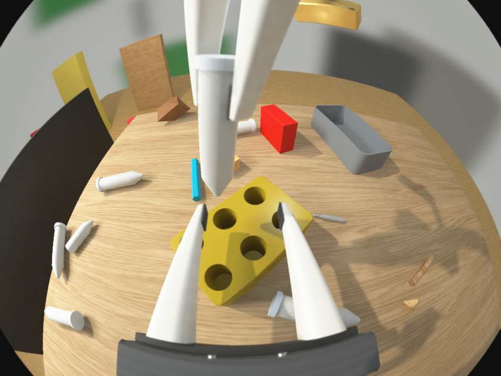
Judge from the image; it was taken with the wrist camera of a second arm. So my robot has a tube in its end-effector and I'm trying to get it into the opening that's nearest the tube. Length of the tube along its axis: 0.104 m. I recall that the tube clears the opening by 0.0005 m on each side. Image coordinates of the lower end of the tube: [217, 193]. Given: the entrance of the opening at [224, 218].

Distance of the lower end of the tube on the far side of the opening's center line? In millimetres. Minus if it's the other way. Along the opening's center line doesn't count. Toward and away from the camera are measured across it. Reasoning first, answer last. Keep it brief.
Bottom at [217, 193], opening at [224, 218]
Gap along the axis ≈ 40.5 mm
Pushed straight in, it lands at [223, 217]
Its miss has a component of 1.0 px away from the camera
Scale that way ≈ 0.86 px/mm
Offset = 1.0 / 0.86 = 1.2 mm
Final answer: 1.2
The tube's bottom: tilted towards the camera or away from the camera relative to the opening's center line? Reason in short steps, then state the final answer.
Bottom at [217, 193]
50 mm back along its center line: [217, 141]
If it were straight, that would be at [206, 146]
The difference has a component of 2.6 px away from the camera
At about 0.92 px/mm, that's 2.6 / 0.92 = 2.8 mm
Its rear end leans asin(2.8 / 50) = 3° that way, so its bottom points towards the camera
Final answer: towards
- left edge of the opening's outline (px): [212, 221]
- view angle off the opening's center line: 30°
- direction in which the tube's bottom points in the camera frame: [-0.13, 0.69, 0.71]
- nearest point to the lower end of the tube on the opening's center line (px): [218, 194]
